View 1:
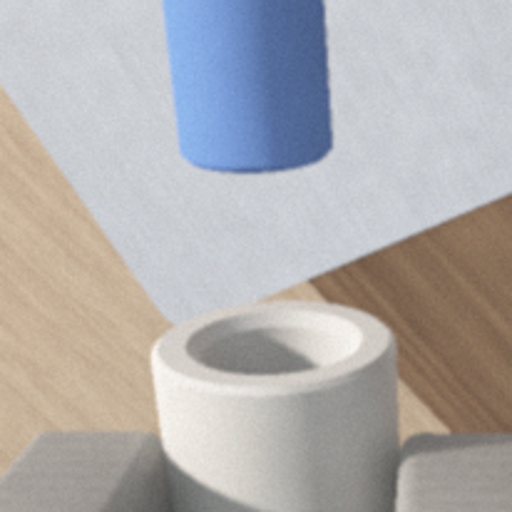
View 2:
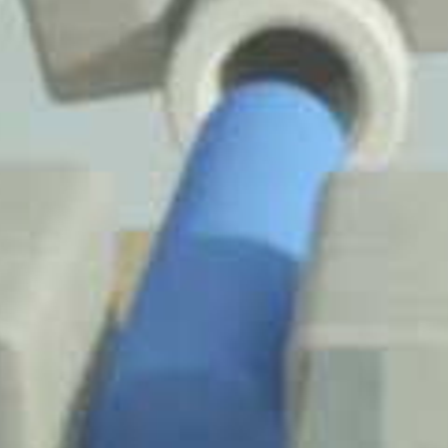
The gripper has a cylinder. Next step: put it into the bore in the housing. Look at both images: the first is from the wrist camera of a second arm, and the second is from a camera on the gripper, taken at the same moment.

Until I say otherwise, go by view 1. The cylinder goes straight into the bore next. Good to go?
Yes. It's lined up and straight, so push it straight in.
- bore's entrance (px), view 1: (274, 340)
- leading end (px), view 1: (257, 155)
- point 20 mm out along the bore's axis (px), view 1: (244, 9)
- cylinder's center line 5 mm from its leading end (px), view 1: (250, 67)
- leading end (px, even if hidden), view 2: (270, 155)
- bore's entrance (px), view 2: (284, 101)
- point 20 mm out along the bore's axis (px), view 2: (258, 198)
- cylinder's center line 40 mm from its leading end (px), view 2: (196, 436)
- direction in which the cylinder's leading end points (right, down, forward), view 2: [0.00, -0.41, 0.91]
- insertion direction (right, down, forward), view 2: [0.00, -0.41, 0.91]
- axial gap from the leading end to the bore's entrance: 11.8 mm
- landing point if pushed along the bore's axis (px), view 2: (284, 101)
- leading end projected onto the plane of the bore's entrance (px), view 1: (274, 340)
